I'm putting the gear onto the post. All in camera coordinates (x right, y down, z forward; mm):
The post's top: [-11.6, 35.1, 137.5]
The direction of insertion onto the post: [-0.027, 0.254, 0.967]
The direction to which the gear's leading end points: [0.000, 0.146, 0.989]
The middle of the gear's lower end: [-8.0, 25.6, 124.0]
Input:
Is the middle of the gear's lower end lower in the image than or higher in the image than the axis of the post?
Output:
Higher
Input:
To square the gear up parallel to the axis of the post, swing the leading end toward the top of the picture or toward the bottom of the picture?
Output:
Down
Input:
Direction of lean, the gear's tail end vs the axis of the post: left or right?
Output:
Left
